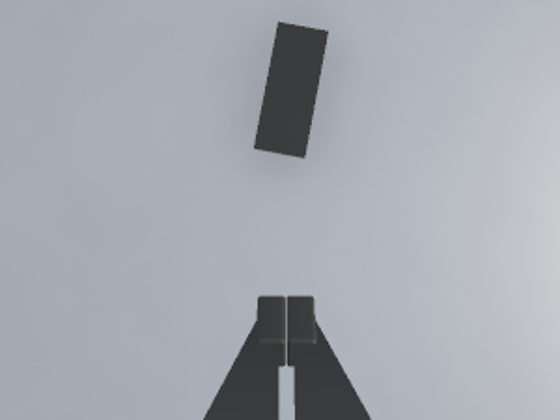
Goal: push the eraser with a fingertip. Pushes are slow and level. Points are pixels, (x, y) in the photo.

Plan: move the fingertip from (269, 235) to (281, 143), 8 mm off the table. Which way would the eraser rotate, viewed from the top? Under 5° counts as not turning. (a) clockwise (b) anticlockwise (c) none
c
